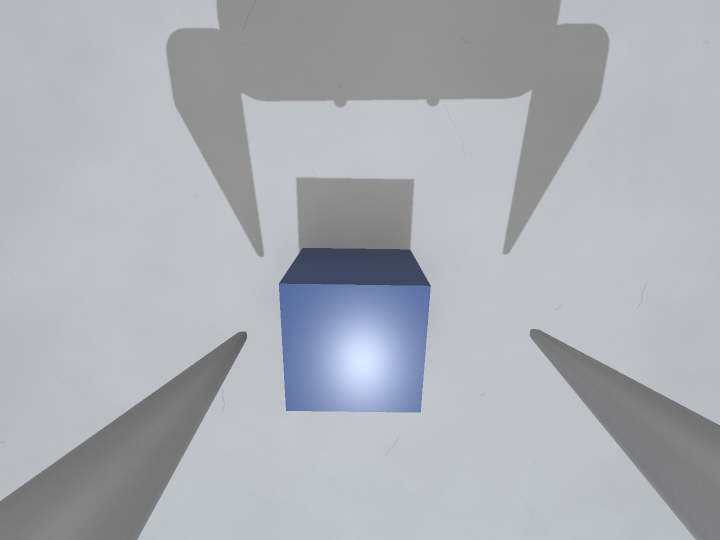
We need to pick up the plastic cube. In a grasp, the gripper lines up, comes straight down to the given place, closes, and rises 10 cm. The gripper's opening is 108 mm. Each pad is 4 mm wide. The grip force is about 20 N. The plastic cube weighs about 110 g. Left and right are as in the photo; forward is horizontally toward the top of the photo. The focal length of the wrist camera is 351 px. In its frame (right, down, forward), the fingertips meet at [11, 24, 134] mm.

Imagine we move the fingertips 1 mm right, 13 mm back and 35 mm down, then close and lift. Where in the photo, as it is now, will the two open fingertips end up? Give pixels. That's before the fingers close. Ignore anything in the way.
[272, 326] and [494, 324]

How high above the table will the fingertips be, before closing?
3 mm

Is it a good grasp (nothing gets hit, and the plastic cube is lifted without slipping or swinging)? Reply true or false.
true
